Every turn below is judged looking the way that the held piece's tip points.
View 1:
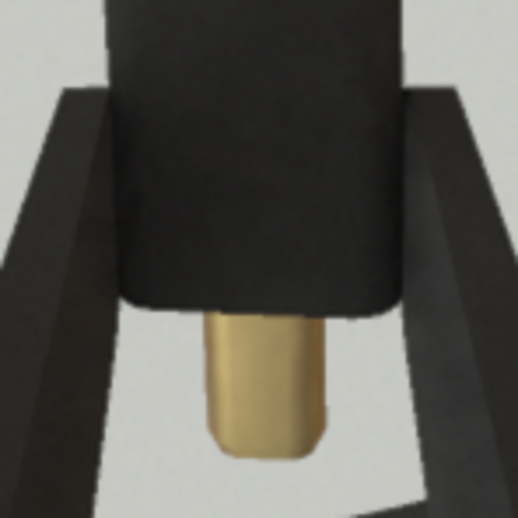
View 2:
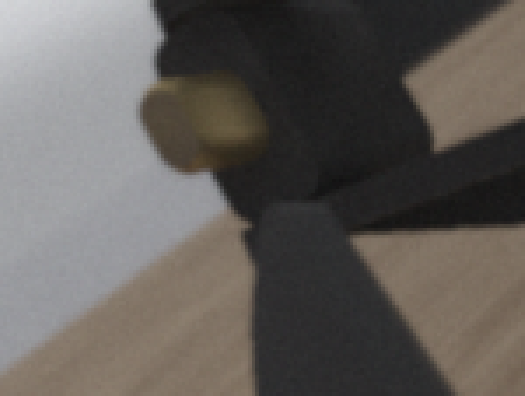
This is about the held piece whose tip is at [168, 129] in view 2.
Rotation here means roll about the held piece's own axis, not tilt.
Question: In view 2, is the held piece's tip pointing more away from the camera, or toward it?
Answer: toward
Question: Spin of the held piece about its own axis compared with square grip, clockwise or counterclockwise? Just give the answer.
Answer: clockwise
